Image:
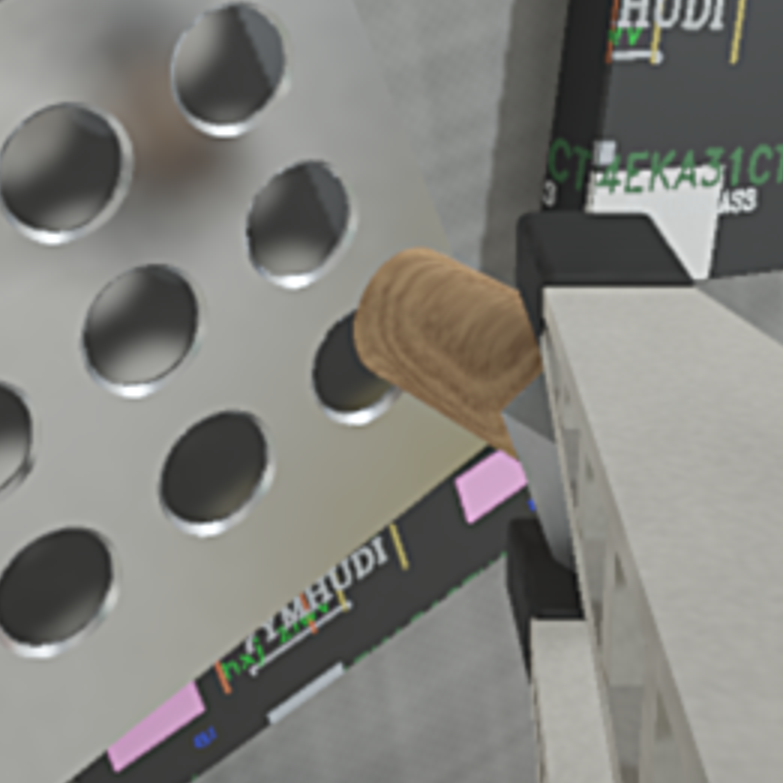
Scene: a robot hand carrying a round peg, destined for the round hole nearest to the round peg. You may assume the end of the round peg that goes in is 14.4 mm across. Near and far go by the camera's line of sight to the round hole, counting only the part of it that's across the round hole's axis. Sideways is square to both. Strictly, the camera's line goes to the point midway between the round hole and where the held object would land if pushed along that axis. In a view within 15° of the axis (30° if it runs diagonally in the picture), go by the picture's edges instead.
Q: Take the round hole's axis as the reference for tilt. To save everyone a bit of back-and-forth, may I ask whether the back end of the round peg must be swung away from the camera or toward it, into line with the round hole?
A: Toward
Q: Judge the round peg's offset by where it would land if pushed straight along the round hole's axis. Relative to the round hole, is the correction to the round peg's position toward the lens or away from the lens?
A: Away from the lens
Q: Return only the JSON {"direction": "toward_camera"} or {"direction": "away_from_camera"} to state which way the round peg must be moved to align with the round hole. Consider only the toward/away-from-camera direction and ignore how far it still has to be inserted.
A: {"direction": "away_from_camera"}
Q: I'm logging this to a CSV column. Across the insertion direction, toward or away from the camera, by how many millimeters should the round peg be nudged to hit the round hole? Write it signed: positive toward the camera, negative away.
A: -1.6
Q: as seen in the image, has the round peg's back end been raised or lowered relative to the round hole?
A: it's been raised.
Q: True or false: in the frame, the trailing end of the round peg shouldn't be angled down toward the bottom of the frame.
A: False
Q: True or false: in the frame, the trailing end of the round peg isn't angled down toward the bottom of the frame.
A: True
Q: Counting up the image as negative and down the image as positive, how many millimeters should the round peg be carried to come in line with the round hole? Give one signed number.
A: -1.5 mm
